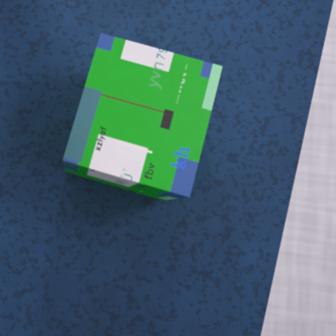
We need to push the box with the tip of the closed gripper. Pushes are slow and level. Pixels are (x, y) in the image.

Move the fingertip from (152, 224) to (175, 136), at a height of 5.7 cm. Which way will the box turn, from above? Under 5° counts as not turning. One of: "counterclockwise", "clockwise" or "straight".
counterclockwise
